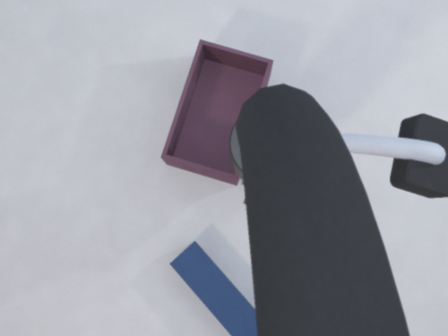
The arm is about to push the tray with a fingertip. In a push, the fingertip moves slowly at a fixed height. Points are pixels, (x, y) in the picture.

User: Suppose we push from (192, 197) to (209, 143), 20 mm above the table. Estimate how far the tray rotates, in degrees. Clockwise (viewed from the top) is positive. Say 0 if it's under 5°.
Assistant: 0
